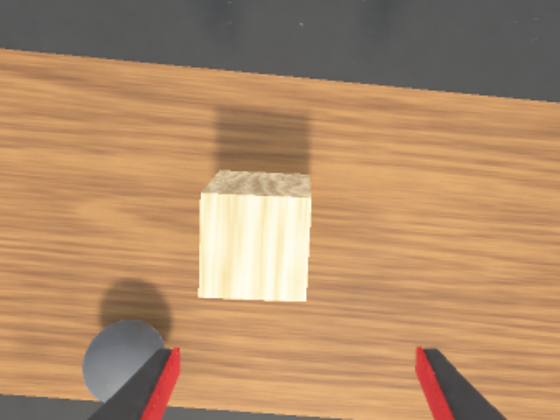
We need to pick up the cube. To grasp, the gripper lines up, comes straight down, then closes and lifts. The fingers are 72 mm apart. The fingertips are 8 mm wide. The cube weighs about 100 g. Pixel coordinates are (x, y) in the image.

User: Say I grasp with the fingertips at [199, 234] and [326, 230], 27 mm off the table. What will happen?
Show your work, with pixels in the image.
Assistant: Way in: clear.
The fingers overlap it by 29 mm from their tips.
Width at the pads: 55 mm
Once gripped, the pads press on it head-on.
Weight: about 100 g
Center of mass: [259, 230], 2 mm horizontally from the middle of where it's gripped
The pads can hold that.
Answer: It's held firmly, and lifts cleanly.
